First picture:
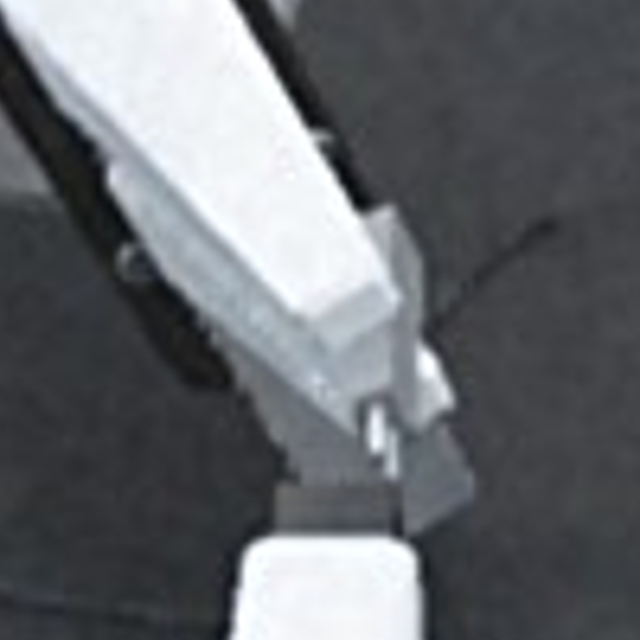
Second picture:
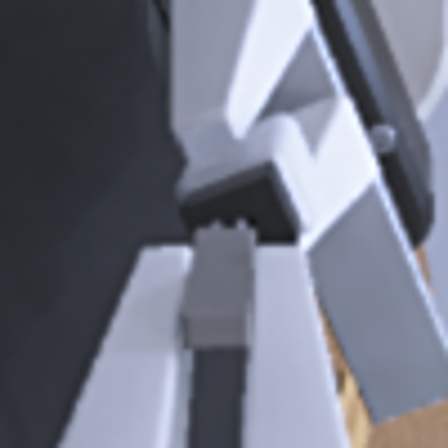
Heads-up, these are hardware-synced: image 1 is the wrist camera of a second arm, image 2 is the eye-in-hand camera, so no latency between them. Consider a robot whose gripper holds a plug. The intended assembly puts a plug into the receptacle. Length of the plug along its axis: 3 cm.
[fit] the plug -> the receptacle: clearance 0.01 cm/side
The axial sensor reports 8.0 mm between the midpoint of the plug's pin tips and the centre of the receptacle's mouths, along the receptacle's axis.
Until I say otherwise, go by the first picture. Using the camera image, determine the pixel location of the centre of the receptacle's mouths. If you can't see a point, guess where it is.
(343,543)
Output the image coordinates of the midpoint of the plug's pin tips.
(383,468)
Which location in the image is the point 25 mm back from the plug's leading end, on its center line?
(387,270)
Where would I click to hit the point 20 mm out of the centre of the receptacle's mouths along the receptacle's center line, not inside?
(358,385)
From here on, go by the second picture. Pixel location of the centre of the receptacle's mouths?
(239,227)
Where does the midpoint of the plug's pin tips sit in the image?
(228,226)
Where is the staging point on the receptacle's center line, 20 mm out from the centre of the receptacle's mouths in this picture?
(219,289)
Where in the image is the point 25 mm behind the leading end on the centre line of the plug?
(218,311)
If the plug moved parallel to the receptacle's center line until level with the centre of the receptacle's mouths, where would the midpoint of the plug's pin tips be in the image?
(236,204)
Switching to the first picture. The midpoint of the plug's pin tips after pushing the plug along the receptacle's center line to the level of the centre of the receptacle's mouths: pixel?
(378,535)
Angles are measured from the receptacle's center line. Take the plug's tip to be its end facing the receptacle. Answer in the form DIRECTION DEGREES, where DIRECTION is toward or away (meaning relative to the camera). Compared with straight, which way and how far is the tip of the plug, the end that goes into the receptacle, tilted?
away 4
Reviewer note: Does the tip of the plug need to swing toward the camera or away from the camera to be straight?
The tip needs to swing 4° toward the camera.
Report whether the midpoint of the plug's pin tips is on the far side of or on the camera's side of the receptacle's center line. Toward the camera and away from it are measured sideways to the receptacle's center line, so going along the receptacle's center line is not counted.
Camera's side
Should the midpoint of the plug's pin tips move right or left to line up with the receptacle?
Left
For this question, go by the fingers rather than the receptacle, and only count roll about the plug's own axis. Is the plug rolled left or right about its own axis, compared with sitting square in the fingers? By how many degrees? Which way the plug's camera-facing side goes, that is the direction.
Unclear from this view: probably between 15° left and 20° right. A closer look or another angle would help.
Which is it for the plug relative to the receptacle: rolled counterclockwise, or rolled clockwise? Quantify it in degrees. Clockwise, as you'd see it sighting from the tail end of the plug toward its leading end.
Can't tell exactly from this view: somewhere between 50° clockwise and 15° clockwise. A closer look or another angle would help.
